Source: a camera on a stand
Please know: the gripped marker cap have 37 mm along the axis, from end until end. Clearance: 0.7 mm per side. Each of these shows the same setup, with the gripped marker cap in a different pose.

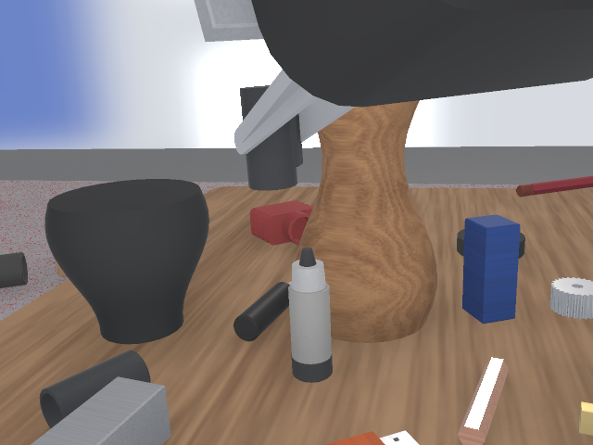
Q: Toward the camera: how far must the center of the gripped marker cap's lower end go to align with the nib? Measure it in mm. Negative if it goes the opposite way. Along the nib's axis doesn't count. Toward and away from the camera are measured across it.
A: -11
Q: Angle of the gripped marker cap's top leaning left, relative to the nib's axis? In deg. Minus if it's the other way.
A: 1
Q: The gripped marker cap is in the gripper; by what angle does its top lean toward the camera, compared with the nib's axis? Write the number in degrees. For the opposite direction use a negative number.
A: -1
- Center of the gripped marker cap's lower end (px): [273, 185]
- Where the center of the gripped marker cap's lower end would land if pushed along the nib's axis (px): [277, 259]
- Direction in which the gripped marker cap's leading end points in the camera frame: [0.07, 0.96, 0.25]

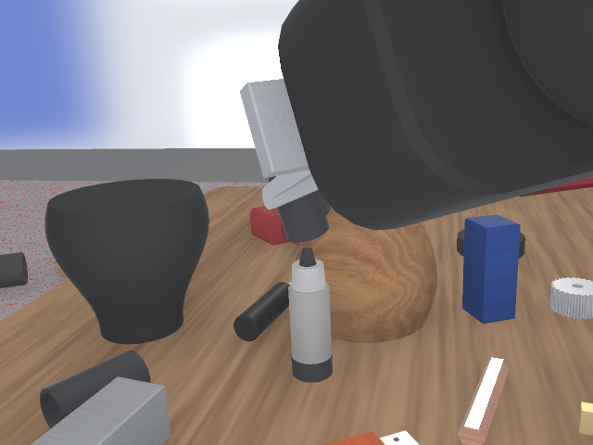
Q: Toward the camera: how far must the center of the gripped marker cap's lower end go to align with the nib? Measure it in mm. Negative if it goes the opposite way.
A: 8
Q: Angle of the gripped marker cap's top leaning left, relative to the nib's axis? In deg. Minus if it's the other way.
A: 13
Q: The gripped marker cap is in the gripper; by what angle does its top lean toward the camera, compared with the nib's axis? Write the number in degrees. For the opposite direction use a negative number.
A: 8
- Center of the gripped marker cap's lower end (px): [307, 231]
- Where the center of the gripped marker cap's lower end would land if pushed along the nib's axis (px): [308, 243]
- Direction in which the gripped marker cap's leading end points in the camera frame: [0.27, 0.88, 0.39]

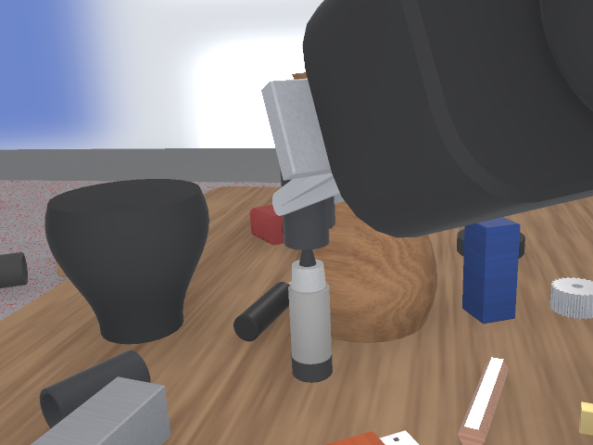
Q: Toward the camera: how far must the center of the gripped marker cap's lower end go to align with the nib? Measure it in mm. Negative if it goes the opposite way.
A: 0
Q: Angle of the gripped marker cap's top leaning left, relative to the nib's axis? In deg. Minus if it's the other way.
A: 0
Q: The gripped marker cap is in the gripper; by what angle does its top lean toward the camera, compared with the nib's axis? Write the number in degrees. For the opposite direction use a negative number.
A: 0
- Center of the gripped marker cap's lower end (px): [306, 243]
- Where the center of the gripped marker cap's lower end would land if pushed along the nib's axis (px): [307, 248]
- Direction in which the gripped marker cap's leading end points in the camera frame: [0.05, 0.96, 0.27]

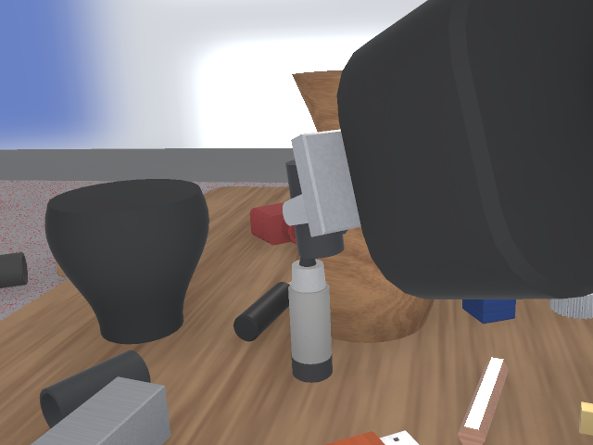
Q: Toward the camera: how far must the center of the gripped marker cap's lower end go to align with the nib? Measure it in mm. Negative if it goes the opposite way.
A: -7
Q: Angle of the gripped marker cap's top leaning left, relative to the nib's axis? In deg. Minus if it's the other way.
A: 5
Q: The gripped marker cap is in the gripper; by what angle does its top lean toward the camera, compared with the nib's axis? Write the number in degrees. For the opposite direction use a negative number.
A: -2
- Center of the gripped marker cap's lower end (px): [321, 251]
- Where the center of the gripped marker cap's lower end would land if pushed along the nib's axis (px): [321, 253]
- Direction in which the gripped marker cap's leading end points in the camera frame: [0.13, 0.96, 0.24]

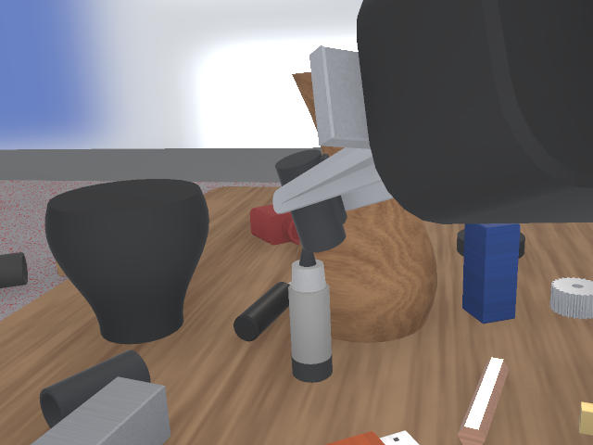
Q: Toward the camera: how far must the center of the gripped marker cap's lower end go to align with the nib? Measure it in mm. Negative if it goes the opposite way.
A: 1
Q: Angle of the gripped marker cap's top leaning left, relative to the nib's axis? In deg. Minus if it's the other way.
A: 15
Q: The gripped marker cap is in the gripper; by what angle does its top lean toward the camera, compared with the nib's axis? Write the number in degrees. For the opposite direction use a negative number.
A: 7
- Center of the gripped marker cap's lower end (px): [324, 241]
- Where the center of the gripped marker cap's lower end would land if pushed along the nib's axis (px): [324, 247]
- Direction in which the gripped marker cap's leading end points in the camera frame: [0.30, 0.88, 0.36]
